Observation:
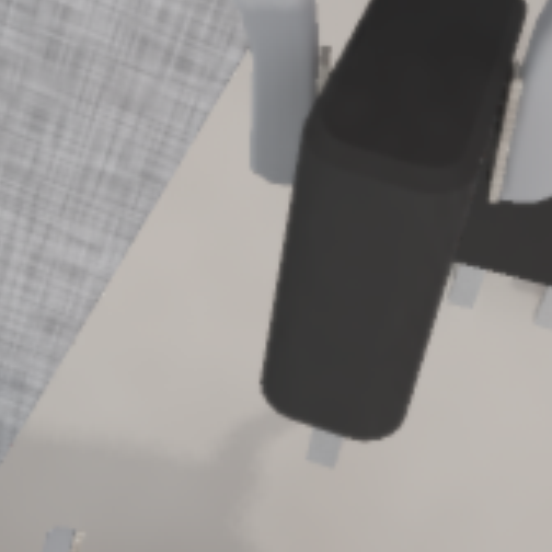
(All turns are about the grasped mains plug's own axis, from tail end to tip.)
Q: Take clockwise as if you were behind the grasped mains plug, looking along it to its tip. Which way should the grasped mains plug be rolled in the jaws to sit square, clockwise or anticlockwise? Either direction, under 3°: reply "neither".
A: anticlockwise
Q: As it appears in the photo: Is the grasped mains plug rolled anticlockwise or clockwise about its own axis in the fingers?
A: clockwise
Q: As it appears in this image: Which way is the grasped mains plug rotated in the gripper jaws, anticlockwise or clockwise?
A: clockwise
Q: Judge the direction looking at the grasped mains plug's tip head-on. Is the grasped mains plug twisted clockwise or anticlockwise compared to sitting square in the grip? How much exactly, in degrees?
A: 14° anticlockwise
